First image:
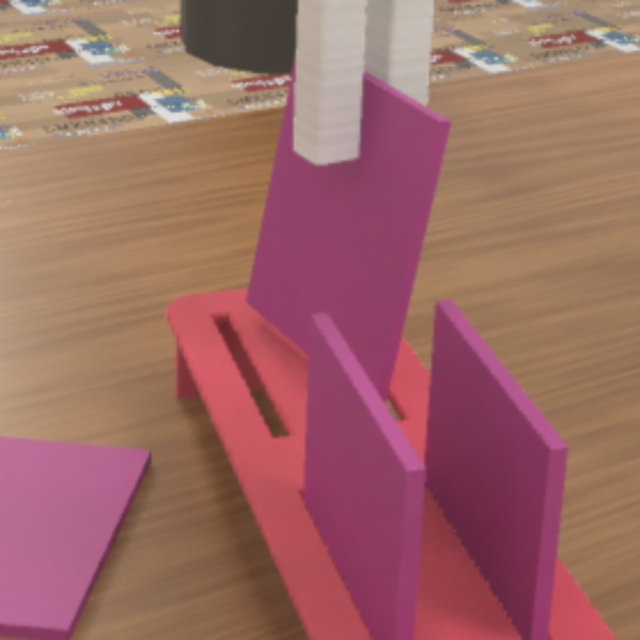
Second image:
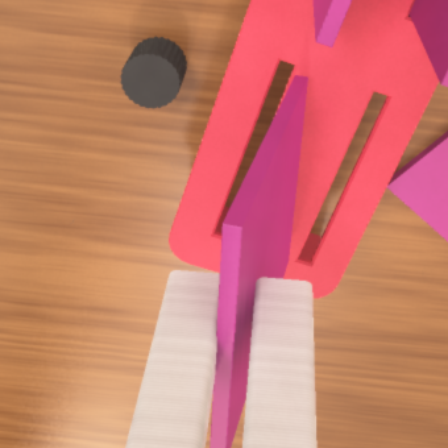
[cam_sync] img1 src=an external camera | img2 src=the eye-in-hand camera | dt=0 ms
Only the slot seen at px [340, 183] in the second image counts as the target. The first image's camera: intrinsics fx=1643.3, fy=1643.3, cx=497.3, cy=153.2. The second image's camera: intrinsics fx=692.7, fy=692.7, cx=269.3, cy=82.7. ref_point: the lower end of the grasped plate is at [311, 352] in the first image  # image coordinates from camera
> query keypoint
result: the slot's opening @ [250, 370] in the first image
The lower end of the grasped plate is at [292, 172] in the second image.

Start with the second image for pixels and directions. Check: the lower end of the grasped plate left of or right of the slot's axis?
left
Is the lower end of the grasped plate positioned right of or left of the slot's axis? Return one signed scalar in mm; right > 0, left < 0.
-13
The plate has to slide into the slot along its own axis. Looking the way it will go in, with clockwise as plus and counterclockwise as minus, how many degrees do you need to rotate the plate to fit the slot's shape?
+14.9°
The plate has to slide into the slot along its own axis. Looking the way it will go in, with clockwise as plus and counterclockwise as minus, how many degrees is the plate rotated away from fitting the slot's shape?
-14.9°
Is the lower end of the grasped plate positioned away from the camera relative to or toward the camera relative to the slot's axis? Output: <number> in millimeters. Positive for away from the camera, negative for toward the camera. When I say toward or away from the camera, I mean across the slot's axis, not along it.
-6
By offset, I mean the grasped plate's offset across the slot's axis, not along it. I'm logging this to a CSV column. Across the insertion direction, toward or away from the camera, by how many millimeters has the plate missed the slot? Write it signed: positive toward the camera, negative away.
6
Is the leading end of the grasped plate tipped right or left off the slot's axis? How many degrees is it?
right, 10.1°
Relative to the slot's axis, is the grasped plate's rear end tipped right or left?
left
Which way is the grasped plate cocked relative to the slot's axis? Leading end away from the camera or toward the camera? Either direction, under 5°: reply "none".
none
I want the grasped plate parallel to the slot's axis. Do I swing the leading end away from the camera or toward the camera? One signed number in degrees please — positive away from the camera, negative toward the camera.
-2.2
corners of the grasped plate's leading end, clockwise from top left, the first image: [245, 302], [257, 301], [384, 409], [372, 410]
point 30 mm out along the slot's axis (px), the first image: [253, 253]
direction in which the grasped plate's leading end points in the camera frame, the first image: [-0.23, 0.94, 0.26]
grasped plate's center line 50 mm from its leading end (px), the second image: [247, 292]
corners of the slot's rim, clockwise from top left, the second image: [374, 92], [389, 97], [310, 264], [297, 260]
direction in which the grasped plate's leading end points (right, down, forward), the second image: [0.21, -0.38, 0.90]
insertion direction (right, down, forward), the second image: [0.04, -0.41, 0.91]
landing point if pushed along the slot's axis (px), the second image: [292, 167]
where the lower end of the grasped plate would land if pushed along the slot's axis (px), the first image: [311, 364]
